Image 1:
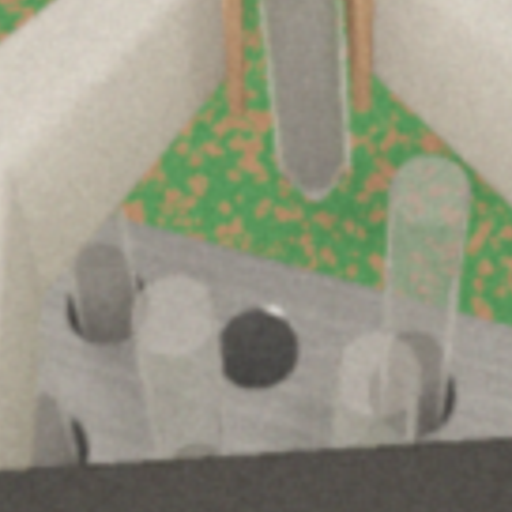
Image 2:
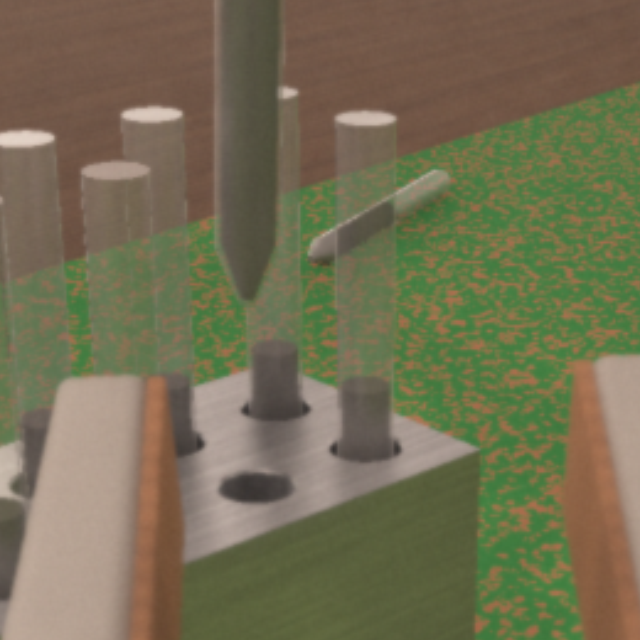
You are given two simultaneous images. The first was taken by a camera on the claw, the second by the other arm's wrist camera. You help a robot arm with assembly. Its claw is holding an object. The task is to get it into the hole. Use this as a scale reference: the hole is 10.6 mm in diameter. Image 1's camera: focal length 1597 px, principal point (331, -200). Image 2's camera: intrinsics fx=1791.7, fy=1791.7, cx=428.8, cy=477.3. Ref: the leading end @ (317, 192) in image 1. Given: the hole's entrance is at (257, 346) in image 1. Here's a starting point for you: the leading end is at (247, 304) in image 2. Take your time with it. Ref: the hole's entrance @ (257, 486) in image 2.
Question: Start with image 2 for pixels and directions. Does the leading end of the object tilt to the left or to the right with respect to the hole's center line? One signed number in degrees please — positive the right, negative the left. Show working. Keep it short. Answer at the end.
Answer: Leading end at (247, 304)
30 mm back along its center line: (249, 66)
If it were straight, that would be at (240, 67)
The difference has a component of 8.7 px to the right
At about 8.35 px/mm, that's 8.7 / 8.35 = 1.0 mm
Its back end leans asin(1.0 / 30) = 2° that way, so its leading end points to the left
So: -2
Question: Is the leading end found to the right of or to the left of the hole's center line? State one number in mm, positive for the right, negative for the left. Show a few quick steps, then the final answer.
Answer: Leading end at (247, 304), hole at (257, 486)
Gap along the axis ≈ 29.7 mm
Pushed straight in, it lands at (253, 514)
Its miss has a component of 4.2 px to the left
Scale that way ≈ 7.37 px/mm
Offset = 4.2 / 7.37 = 0.6 mm
So: -0.6
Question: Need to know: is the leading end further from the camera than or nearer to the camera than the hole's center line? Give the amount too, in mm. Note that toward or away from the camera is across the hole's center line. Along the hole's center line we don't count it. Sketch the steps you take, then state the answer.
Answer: Image 2: leading end at (247, 304), hole at (257, 486)
Image 1: leading end at (317, 192), hole at (257, 346)
Let g be the gap along the axis, d the offset away from image 2's camera, and s the offset to the right in image 2
s ≈ -0.6 mm
In image 2 it looks 23.1 mm out along the axis: 0.91 g + 0.42 d = 23.1
In image 1 it looks 8.2 mm across the axis (right is positive): -0.87 d - 0.49 s = 8.2
Solving: g = 29.6 mm, d = -9.1 mm
So: Nearer, 9.1 mm
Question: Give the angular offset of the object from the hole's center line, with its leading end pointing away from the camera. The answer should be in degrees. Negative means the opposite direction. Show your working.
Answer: Leading end at (247, 304)
30 mm back along its center line: (249, 66)
If it were straight, that would be at (240, 67)
The difference has a component of 1.4 px further from the camera
At about 1.75 px/mm, that's 1.4 / 1.75 = 0.8 mm
Its back end leans asin(0.8 / 30) = 2° that way, so its leading end points nearer to the camera
So: -2
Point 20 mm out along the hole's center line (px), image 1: (251, 270)
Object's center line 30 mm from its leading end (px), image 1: (303, 37)
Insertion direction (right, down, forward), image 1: [0.00, 0.70, 0.72]
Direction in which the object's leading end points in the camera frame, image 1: [0.04, 0.70, 0.71]
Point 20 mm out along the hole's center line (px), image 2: (253, 350)
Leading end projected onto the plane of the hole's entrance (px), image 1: (318, 312)
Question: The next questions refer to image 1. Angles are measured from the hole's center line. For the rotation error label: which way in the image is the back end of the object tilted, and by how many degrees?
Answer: Left, 2°
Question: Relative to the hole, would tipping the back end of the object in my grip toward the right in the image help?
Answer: Yes
